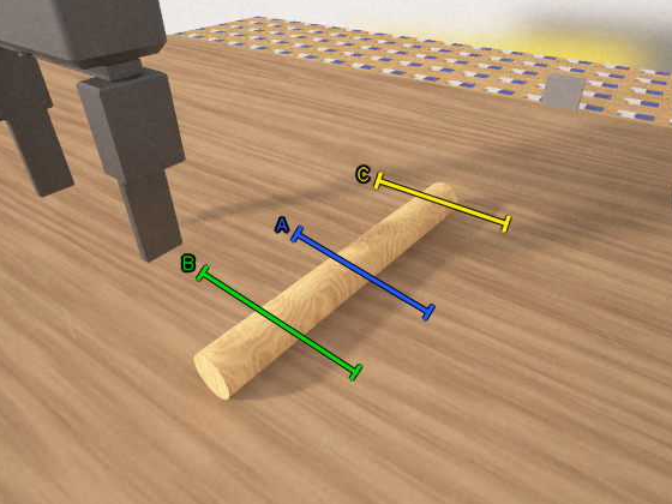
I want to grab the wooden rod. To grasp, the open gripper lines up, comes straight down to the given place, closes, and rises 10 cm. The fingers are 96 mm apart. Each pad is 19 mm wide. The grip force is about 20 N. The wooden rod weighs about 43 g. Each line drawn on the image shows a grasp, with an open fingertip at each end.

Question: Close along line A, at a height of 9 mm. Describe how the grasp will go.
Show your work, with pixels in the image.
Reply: Open fingertips: [297, 234] and [428, 312]
Way in: clear.
The fingers overlap it by 13 mm from their tips.
Width at the pads: 22 mm
Once gripped, the pads press on it head-on.
Weight: about 43 g
Center of mass: [354, 265], 0 mm horizontally from the middle of where it's gripped
The pads can hold that.
Answer: It's held firmly, and lifts cleanly.
